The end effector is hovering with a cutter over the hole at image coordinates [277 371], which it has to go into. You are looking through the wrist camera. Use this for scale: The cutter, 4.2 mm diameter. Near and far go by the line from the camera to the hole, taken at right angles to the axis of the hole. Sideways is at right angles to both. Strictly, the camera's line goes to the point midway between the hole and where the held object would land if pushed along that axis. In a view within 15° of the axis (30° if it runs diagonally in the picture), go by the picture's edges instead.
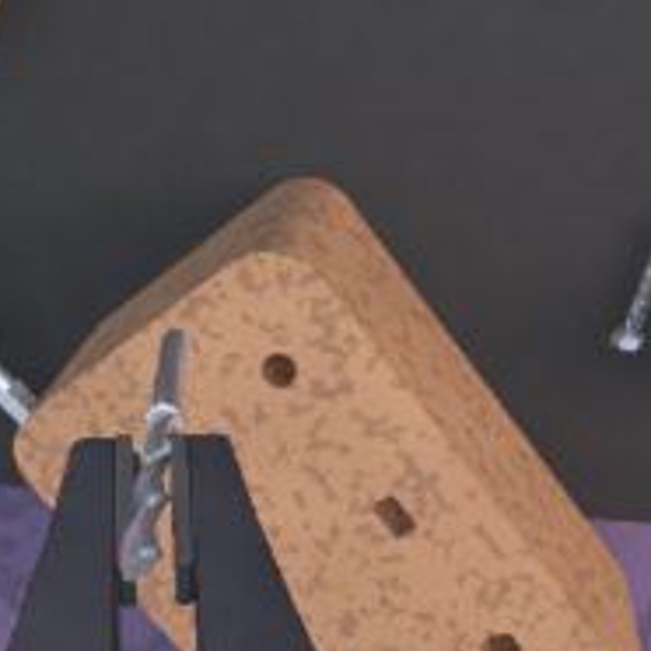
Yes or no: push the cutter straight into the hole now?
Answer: No. Tilt the cutter's rear end 8° to the left and 5° away from the viewer, pivoting on its leading end. Move the cutter 0.015 m to the right and 0.006 m away from the viewer. Then guide it straight in.

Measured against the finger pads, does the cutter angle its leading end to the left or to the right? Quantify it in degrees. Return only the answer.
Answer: 6° right
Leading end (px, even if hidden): (176, 341)
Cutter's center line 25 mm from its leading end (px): (164, 418)
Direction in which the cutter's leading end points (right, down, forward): [0.08, -0.50, 0.86]
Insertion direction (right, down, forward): [0.25, -0.51, 0.82]
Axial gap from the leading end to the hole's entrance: 0.018 m
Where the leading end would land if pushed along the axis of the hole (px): (202, 298)
